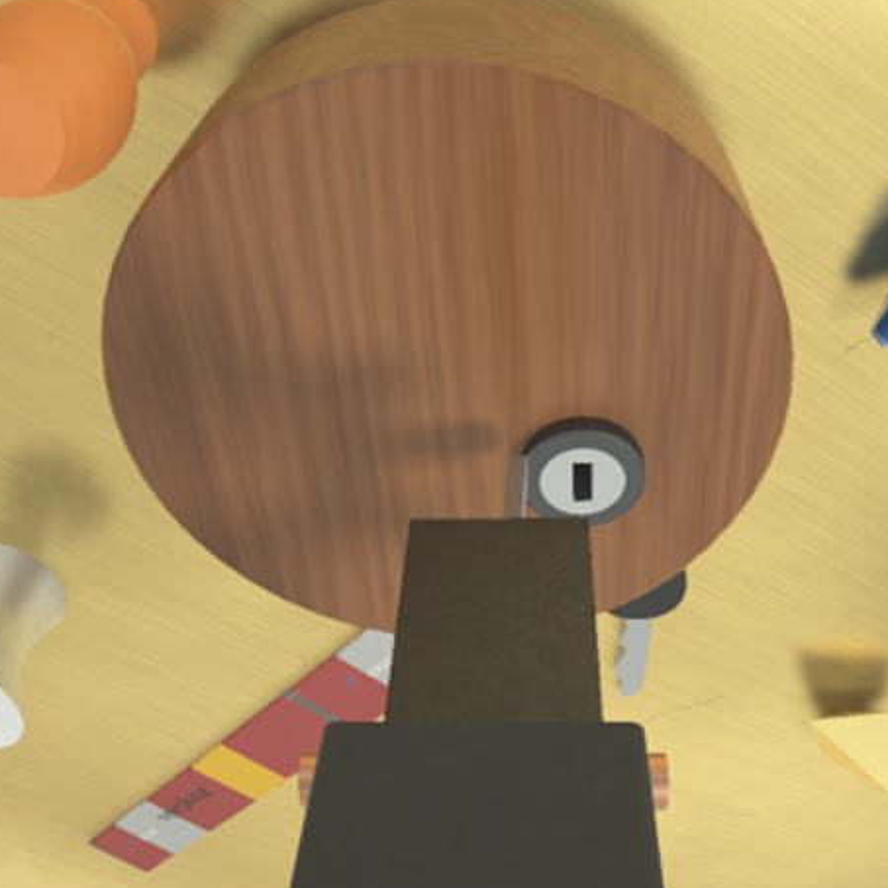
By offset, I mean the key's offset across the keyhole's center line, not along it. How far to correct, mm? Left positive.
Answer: -9.8 mm
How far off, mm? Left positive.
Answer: 9.8 mm
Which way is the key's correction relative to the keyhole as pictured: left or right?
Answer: Right
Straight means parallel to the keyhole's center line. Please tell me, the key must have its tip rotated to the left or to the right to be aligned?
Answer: To the left.
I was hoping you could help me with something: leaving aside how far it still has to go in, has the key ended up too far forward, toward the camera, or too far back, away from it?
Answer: forward
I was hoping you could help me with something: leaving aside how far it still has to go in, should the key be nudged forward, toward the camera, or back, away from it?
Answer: back
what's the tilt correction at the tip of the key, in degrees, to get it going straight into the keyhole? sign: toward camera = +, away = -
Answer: +4°
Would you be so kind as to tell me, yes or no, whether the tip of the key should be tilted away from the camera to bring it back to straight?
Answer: No
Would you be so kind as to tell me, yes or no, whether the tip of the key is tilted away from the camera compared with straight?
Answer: Yes
